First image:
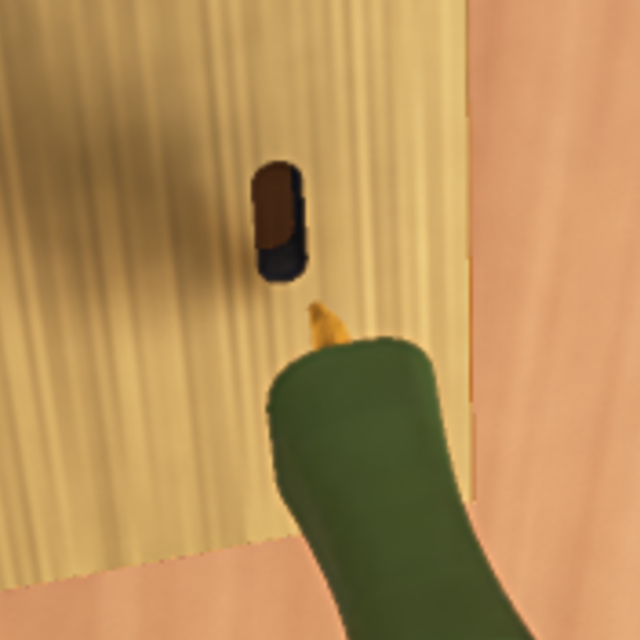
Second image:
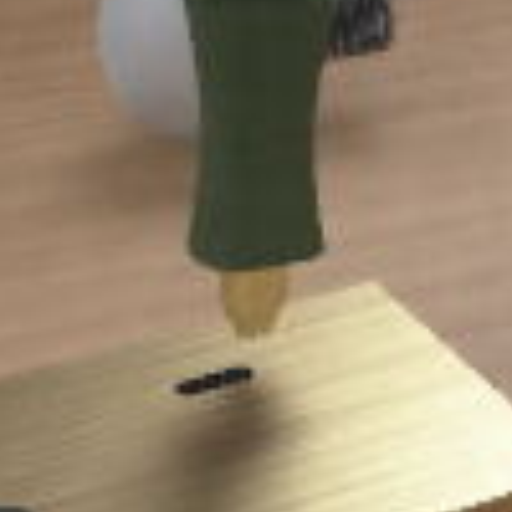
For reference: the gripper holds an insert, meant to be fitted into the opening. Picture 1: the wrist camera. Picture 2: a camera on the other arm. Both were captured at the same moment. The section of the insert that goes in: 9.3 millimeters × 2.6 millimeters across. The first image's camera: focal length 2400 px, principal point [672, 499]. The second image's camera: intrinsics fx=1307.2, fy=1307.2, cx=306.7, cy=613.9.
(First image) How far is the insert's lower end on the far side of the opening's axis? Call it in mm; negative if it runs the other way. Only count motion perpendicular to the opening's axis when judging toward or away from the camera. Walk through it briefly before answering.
The first image: leading end at [317, 323], opening at [279, 223]
The second image: leading end at [254, 334], opening at [214, 380]
Let g be the gap along the axis, d the offset away from the first image's camera, and s the offset to the right in the first image
s ≈ -0.2 mm
In the first image it looks 7.8 mm out along the axis: 0.56 g + 0.83 d = 7.8
In the second image it looks 5.3 mm out along the axis: 0.86 g + 0.28 d + 0.42 s = 5.3
Solving: g = 4.1 mm, d = 6.6 mm
Answer: 6.6
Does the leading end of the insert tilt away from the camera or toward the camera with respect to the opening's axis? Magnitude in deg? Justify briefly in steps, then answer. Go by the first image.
Leading end at [317, 323]
30 mm back along its center line: [421, 617]
If it were straight, that would be at [422, 584]
The difference has a component of 31.8 px away from the camera
At about 11.15 px/mm, that's 31.8 / 11.15 = 2.9 mm
Its tail end leans asin(2.9 / 30) = 6° that way, so its leading end points toward the camera
Answer: Toward, 6°
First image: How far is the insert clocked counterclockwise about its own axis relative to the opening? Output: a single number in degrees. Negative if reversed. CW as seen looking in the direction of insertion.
3
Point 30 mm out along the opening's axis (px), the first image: [381, 472]
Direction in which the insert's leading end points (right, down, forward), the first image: [-0.32, -0.69, 0.65]
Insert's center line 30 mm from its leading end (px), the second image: [258, 90]
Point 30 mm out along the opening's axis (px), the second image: [188, 146]
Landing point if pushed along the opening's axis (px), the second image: [256, 362]
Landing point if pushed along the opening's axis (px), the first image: [305, 293]
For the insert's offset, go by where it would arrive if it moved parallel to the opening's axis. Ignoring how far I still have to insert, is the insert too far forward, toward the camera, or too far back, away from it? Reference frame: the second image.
It's too far back.
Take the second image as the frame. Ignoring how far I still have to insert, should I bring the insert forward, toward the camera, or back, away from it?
I should bring it forward.
